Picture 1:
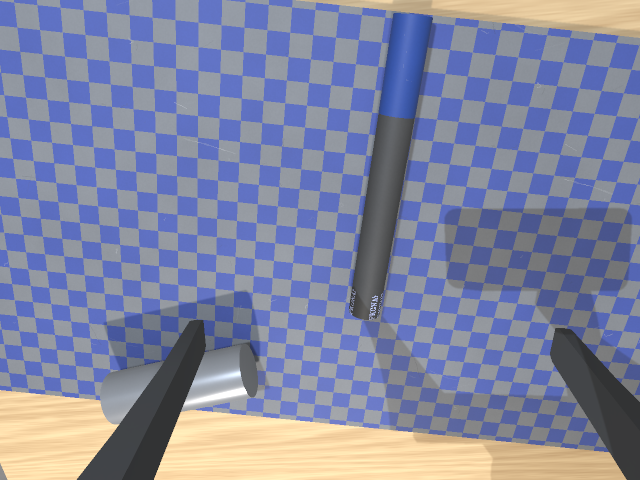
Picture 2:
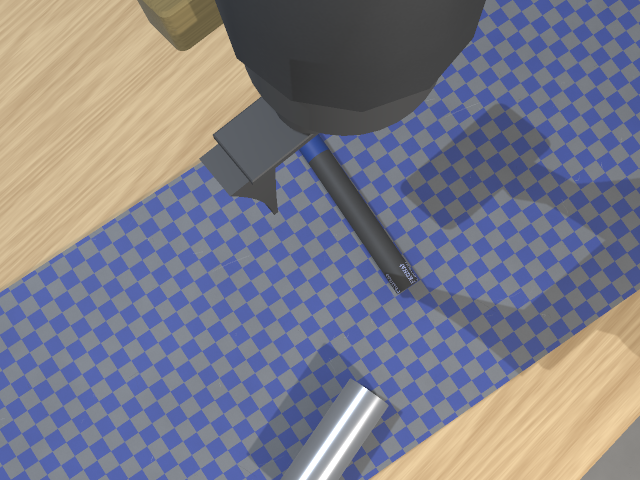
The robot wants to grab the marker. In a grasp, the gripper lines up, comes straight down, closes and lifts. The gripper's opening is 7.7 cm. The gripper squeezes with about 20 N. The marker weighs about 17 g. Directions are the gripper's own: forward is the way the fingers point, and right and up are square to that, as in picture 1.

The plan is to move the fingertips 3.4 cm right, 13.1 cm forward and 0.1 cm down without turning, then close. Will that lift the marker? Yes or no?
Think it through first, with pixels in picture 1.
Open fingertips: (347, 181) and (514, 183)
Their height above the table: 0.7 cm
Way in: clear.
The fingers overlap it by 1.0 cm from their tips.
Width at the pads: 1.6 cm
Once gripped, the pads press on it head-on.
Weight: about 17 g
Center of mass: (385, 180), 0.1 cm horizontally from the middle of where it's gripped
The pads can hold that.
Answer: Yes

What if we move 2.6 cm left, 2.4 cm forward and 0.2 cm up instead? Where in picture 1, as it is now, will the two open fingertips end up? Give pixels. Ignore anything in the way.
(130, 276) and (417, 281)

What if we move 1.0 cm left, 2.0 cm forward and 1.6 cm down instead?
(191, 340) and (475, 347)

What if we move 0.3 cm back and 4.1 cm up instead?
(182, 155) and (600, 160)
